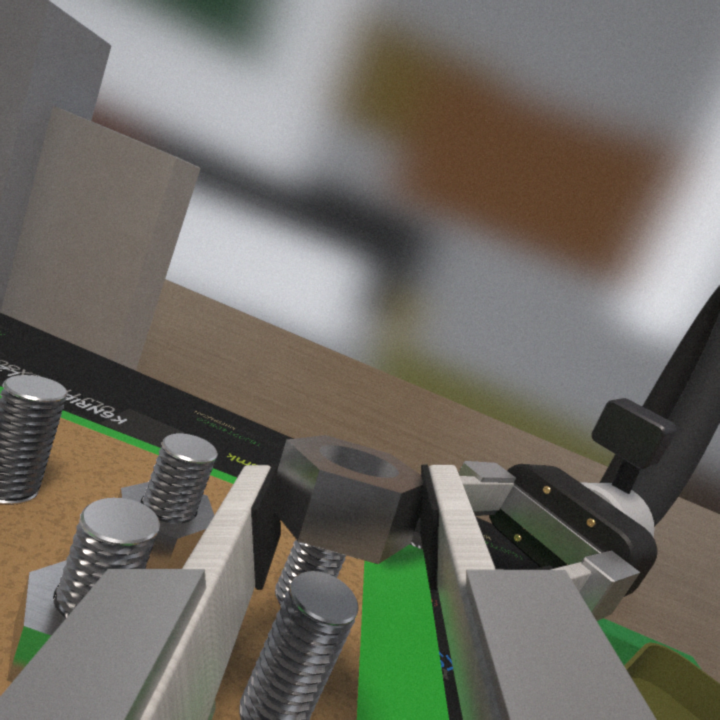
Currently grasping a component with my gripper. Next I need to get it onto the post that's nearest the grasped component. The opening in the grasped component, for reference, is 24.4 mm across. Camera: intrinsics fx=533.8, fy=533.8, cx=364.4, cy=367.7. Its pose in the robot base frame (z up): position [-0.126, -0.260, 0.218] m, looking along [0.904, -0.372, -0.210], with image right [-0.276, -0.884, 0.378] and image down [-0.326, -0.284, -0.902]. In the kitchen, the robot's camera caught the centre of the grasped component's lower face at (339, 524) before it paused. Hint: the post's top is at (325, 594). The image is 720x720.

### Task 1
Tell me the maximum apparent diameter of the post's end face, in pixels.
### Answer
69
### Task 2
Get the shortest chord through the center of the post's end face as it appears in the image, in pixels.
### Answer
42
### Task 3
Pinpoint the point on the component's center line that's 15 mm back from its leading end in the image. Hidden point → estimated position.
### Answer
(353, 477)
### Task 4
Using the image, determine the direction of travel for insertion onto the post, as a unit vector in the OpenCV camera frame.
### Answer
[-0.38, 0.90, 0.21]
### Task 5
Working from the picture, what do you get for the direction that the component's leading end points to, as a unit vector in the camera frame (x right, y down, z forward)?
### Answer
[-0.29, 0.95, 0.09]
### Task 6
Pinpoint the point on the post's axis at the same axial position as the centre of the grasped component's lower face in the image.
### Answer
(357, 524)
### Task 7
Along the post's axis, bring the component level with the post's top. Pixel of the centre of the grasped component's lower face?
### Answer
(307, 597)
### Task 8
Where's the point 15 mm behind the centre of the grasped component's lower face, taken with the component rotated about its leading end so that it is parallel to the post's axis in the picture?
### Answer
(358, 481)
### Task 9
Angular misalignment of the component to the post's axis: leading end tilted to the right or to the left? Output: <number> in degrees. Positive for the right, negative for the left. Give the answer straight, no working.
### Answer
6
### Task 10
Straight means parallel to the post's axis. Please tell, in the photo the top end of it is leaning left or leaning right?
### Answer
left
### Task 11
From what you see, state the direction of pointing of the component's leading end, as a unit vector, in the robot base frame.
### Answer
[-0.15, -0.05, -0.99]
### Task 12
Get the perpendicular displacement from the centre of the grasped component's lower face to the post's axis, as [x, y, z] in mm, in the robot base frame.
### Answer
[2.2, -6.6, 0.0]
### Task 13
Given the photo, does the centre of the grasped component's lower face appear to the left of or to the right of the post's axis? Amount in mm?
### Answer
5 mm left
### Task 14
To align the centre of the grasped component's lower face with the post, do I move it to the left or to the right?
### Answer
right
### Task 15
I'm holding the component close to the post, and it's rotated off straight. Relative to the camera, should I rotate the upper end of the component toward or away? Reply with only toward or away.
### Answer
toward
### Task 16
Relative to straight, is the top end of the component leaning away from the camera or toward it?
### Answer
It leans 6 degrees away from the camera.
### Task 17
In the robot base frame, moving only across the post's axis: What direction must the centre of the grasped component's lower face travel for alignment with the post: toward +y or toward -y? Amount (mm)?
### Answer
7 mm -y
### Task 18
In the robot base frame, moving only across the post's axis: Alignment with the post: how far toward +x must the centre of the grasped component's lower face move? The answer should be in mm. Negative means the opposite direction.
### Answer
2
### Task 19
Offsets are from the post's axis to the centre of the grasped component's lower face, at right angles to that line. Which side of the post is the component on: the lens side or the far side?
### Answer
the lens side
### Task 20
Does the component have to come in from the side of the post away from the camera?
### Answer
No
